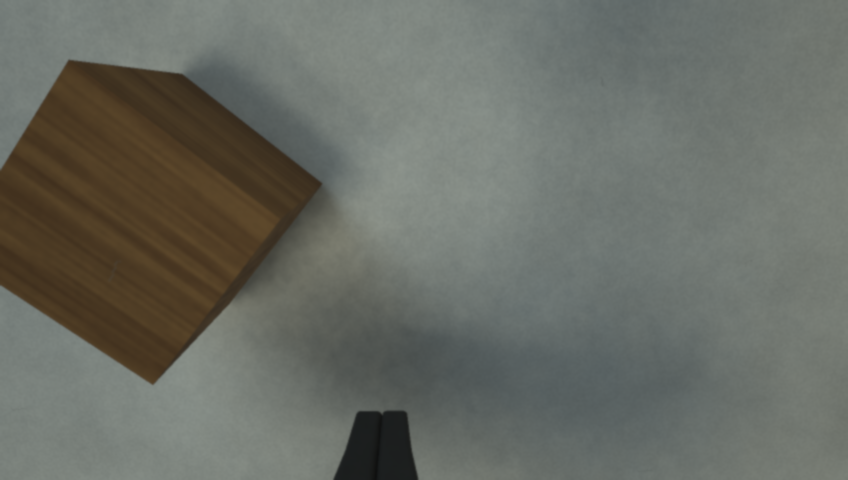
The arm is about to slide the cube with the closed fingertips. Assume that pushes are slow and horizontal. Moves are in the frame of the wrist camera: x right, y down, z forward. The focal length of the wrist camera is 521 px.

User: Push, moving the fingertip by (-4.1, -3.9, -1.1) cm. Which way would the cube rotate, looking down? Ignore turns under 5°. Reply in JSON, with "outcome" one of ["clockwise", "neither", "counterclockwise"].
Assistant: {"outcome": "neither"}

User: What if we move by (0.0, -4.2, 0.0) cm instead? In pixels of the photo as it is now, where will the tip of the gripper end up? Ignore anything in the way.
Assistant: (383, 226)

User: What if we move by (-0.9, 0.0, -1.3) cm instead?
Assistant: (330, 455)
